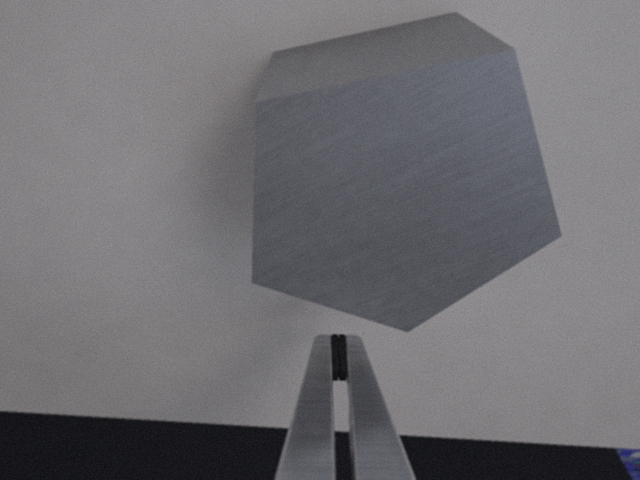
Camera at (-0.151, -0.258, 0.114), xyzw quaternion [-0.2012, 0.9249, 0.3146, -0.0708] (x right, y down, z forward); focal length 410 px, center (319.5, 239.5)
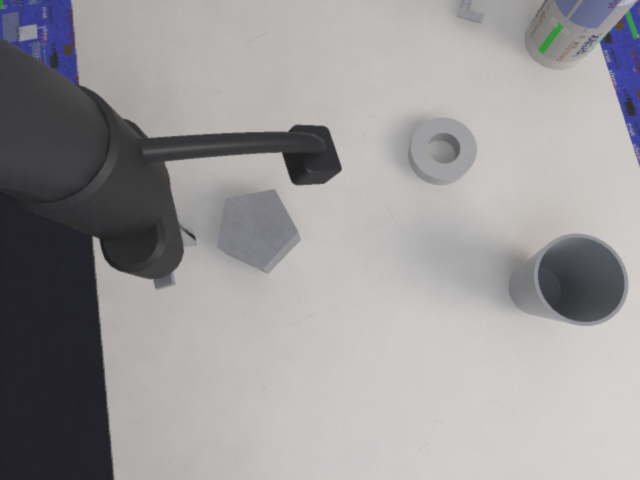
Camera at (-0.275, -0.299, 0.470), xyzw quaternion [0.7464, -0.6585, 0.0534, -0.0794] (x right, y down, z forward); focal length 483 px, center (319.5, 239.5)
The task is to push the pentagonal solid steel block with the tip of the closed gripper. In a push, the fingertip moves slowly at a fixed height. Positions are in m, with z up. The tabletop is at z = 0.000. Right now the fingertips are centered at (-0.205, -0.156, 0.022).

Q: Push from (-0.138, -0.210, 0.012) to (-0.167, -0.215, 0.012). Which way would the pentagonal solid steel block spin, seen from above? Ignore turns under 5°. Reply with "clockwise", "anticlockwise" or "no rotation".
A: no rotation
